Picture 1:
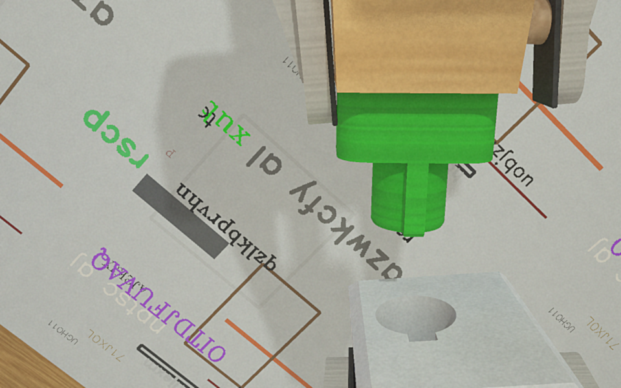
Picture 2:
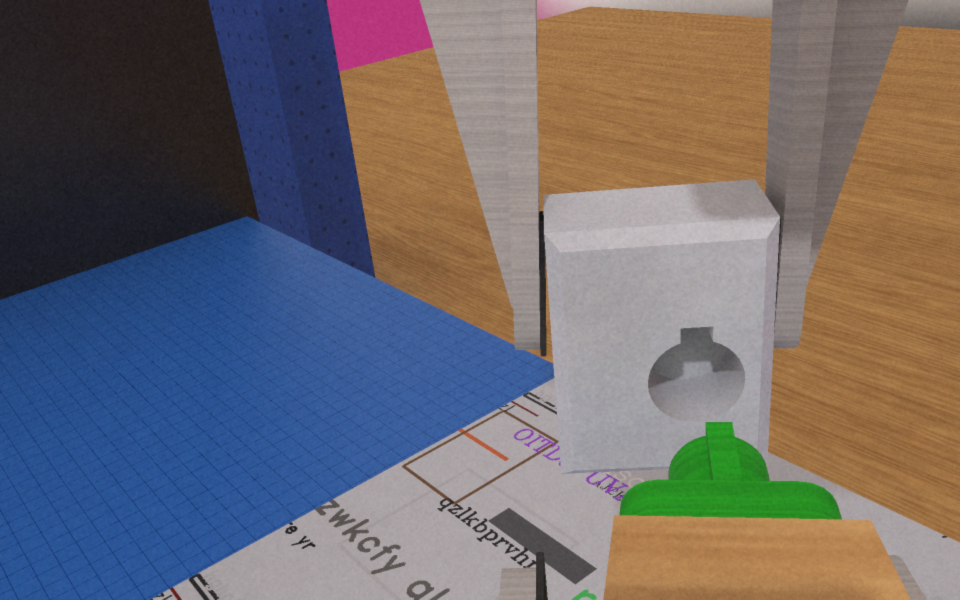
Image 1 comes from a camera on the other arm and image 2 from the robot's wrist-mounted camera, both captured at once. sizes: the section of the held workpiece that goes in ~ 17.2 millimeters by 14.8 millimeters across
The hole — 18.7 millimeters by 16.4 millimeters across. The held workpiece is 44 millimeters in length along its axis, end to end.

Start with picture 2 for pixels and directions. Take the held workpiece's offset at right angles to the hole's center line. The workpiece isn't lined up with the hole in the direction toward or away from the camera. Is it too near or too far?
Too far
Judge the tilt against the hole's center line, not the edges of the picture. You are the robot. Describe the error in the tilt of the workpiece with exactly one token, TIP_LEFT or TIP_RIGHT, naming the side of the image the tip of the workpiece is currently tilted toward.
TIP_RIGHT
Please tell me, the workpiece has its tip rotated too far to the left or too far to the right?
Too far to the right.
